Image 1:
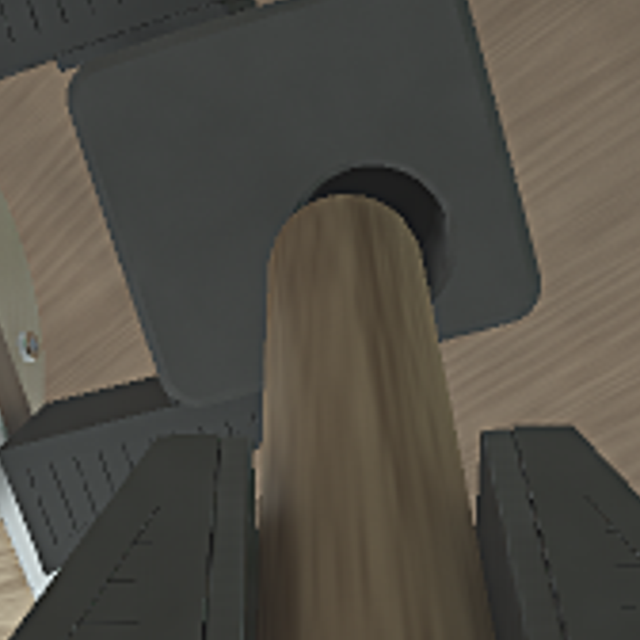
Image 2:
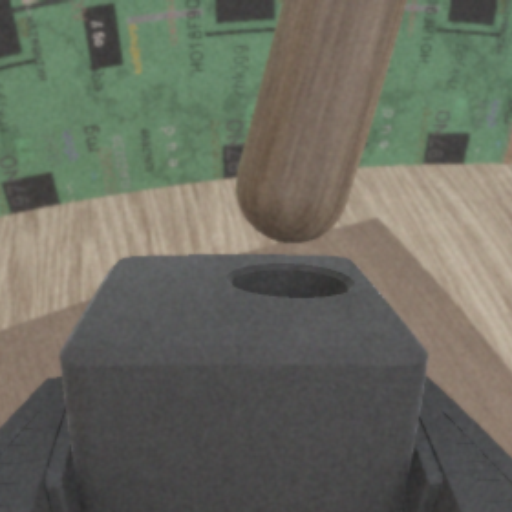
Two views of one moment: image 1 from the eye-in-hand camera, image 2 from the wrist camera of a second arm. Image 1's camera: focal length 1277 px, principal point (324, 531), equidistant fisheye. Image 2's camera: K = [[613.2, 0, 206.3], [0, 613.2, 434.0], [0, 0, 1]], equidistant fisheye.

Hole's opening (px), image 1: (372, 243)
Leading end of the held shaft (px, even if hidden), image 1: (343, 240)
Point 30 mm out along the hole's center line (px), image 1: (377, 303)
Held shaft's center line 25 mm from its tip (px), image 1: (352, 353)
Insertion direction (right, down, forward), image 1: [0.02, -0.40, 0.92]
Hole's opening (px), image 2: (290, 278)
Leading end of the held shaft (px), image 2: (277, 239)
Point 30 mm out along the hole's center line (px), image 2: (294, 76)
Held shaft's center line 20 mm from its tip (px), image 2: (315, 104)
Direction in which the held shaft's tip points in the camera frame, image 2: [-0.23, 0.83, 0.51]
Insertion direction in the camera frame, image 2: [0.01, 0.87, 0.50]
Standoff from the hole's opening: 6.6 mm
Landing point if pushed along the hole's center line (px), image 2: (276, 283)
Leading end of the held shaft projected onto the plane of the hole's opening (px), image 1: (343, 229)

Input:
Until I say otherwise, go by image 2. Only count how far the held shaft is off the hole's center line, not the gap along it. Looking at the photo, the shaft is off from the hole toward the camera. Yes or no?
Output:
Yes

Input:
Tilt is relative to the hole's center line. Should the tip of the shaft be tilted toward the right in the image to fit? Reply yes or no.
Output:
yes

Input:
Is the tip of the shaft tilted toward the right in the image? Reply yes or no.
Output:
no

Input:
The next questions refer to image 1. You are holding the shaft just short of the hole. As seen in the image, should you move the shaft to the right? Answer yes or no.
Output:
Yes

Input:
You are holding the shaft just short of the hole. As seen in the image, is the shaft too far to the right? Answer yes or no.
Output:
No
